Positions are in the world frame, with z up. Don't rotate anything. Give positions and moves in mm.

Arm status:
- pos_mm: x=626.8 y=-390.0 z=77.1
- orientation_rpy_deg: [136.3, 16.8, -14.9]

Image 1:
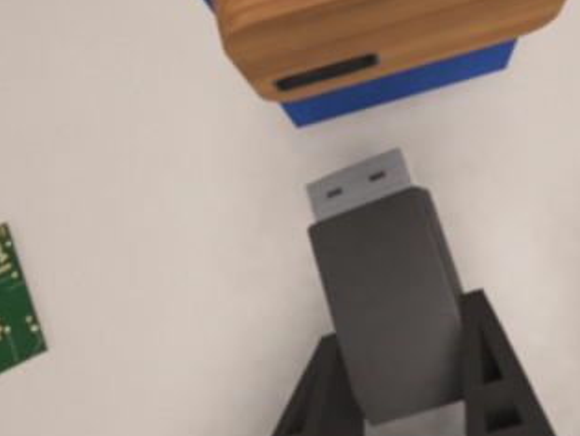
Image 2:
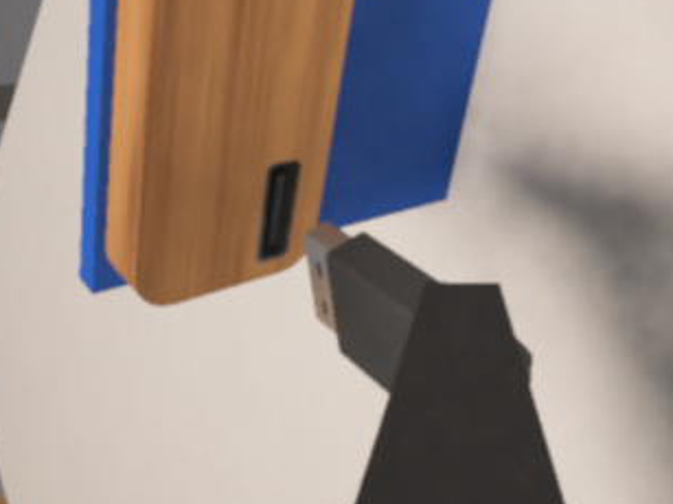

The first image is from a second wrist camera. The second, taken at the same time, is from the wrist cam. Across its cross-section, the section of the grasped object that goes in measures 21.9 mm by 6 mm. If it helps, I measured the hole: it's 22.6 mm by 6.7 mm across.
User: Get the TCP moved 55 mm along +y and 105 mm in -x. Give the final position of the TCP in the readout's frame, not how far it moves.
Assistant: x=521.8 y=-335.0 z=77.1
